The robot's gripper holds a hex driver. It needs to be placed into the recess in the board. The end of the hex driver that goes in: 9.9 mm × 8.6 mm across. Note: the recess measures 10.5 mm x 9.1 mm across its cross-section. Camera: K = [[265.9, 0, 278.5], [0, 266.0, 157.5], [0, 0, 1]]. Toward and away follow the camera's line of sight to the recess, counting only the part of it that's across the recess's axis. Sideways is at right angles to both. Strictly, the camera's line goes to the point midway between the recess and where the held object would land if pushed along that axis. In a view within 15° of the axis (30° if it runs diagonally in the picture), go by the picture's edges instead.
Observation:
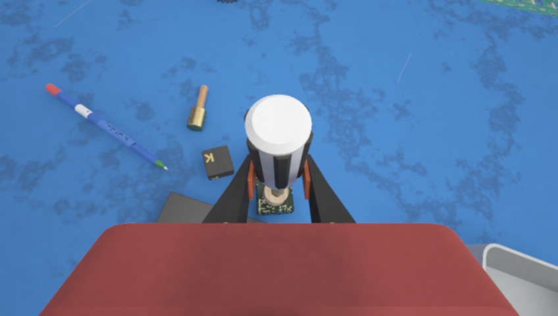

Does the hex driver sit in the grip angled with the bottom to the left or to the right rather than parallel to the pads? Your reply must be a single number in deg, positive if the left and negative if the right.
0

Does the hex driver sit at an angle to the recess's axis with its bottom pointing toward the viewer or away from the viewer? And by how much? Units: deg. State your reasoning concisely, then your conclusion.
Bottom at (278, 190)
50 mm back along its center line: (278, 173)
If it were straight, that would be at (289, 172)
The difference has a component of 6.3 px toward the viewer
At about 1.47 px/mm, that's 6.3 / 1.47 = 4.3 mm
Its top leans asin(4.3 / 50) = 5° that way, so its bottom points away from the viewer
=> away, 5 degrees

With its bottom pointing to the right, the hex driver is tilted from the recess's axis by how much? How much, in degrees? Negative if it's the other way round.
6

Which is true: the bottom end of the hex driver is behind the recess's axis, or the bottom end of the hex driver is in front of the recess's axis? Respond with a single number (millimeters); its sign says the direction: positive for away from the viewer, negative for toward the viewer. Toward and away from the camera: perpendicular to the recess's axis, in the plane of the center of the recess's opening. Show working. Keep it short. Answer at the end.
Bottom at (278, 190), recess at (276, 190)
Gap along the axis ≈ 11.0 mm
Pushed straight in, it lands at (276, 193)
Its miss has a component of 2.2 px toward the viewer
Scale that way ≈ 1.13 px/mm
Offset = 2.2 / 1.13 = 1.9 mm
=> -1.9

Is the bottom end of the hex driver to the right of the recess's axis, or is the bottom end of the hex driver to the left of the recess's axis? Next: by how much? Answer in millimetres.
right, 1.4 mm

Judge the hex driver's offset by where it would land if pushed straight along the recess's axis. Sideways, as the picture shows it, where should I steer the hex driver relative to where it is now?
Further left

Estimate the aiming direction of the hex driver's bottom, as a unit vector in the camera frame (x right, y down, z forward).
[0.00, 0.33, 0.94]

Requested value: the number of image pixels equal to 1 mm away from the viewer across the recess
1.1

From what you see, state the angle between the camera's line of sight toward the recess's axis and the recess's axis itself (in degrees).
16 degrees

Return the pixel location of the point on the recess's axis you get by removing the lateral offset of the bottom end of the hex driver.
(278, 187)

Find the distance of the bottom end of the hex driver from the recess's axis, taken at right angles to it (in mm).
2.4 mm
